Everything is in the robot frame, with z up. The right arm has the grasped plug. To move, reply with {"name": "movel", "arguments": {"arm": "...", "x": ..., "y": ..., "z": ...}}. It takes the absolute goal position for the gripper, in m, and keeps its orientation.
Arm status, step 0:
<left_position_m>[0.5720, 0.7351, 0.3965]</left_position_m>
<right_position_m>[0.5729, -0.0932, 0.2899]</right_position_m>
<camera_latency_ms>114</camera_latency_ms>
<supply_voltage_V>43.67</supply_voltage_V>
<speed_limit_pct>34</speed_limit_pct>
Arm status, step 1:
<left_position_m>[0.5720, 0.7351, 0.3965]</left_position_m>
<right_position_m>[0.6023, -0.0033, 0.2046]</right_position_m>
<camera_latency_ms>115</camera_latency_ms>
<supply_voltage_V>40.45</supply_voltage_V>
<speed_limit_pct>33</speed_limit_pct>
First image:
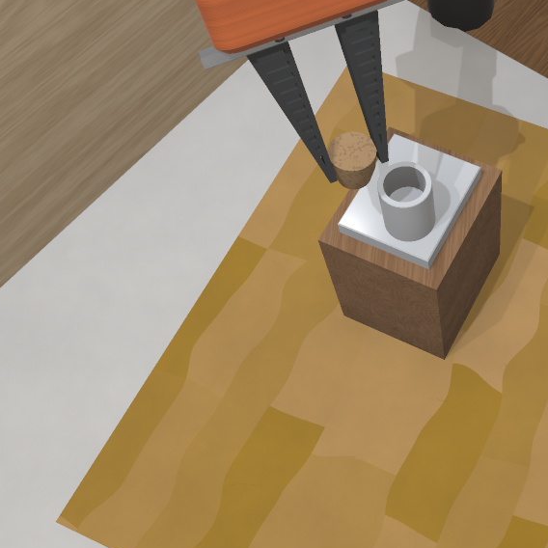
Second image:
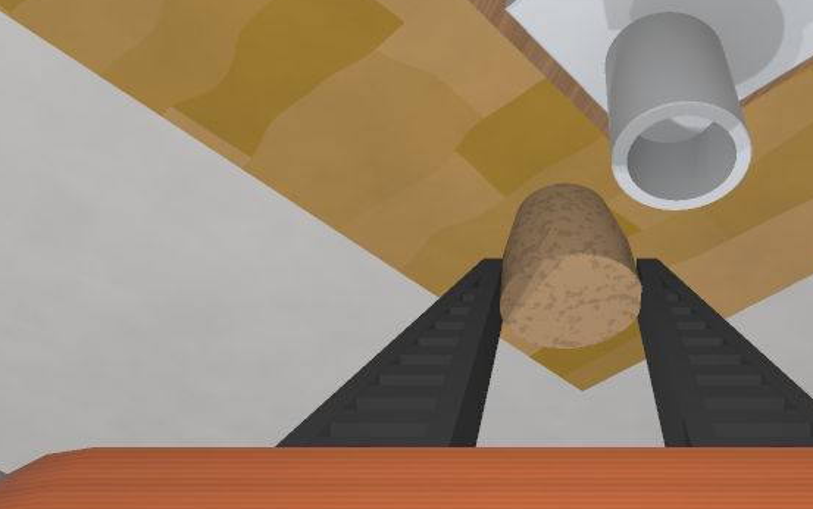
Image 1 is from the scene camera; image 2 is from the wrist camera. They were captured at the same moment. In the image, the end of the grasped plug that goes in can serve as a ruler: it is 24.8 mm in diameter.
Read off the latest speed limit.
33%
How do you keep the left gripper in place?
{"name": "movel", "arguments": {"arm": "left", "x": 0.5720, "y": 0.7351, "z": 0.3965}}
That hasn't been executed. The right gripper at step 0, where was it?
[0.5729, -0.0932, 0.2899]
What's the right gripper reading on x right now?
0.6023
